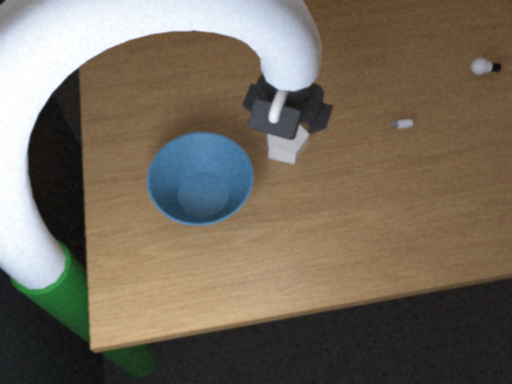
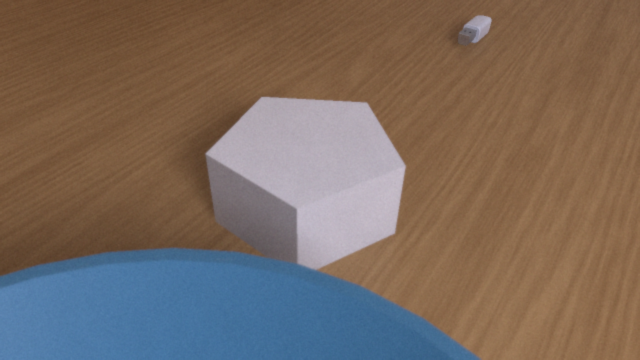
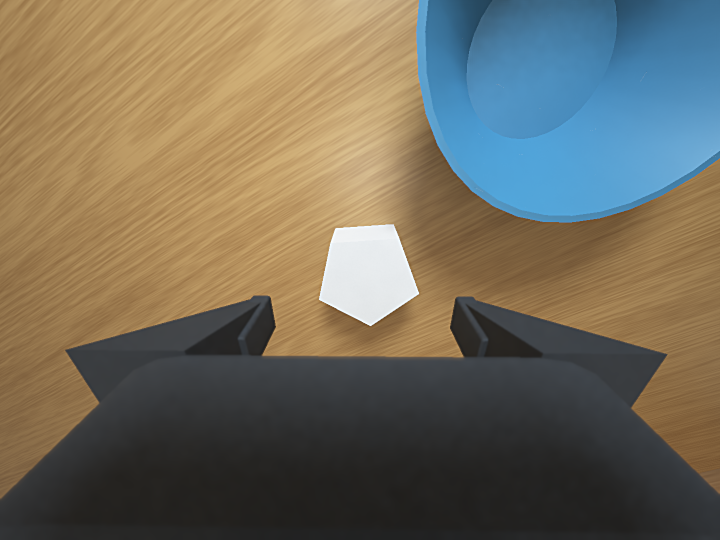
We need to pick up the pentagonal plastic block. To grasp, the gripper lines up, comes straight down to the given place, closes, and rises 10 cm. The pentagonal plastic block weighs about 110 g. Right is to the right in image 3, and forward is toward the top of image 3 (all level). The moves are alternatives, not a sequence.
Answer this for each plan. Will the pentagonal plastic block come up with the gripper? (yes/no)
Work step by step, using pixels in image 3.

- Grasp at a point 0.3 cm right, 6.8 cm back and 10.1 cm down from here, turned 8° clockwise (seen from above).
Open fingertips: (325, 305) and (406, 315)
Their height above the table: 0.7 cm
Way in: clear.
The fingers overlap it by 2.7 cm from their tips.
They meet a corner or a slope.
That's too steep for friction to hold.
Answer: no

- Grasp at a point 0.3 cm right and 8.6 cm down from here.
Open fingertips: (317, 241) and (417, 241)
Their height above the table: 2.1 cm
Way in: clear.
The fingers overlap it by 1.3 cm from their tips.
Width at the pads: 5.3 cm
Once gripped, the pads press on it about 20° from head-on.
Weight: about 110 g
Center of mass: (367, 271), 2.7 cm horizontally from the middle of where it's gripped
The pads can hold that.
Answer: yes

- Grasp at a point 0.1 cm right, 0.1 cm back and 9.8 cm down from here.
Open fingertips: (316, 237) and (411, 237)
Their height above the table: 1.0 cm
Way in: clear.
The fingers overlap it by 2.4 cm from their tips.
Width at the pads: 5.3 cm
Once gripped, the pads press on it about 20° from head-on.
Weight: about 110 g
Center of mass: (367, 271), 2.7 cm horizontally from the middle of where it's gripped
The pads can hold that.
Answer: yes

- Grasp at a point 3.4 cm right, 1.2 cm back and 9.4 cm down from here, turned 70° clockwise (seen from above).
Open fingertips: (393, 208) and (419, 292)
Their height above the table: 1.4 cm
Way in: clear.
The fingers overlap it by 2.0 cm from their tips.
Width at the pads: 4.7 cm
Once gripped, the pads press on it about 20° from head-on.
Weight: about 110 g
Center of mass: (367, 271), 3.0 cm horizontally from the middle of where it's gripped
The pads can hold that.
Answer: yes

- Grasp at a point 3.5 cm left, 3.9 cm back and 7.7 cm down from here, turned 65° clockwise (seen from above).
Open fingertips: (289, 255) and (337, 330)
Their height above the table: 3.1 cm
Way in: clear.
The fingers overlap it by 0.3 cm from their tips.
They meet a corner or a slope.
That's too steep for friction to hold.
Answer: no
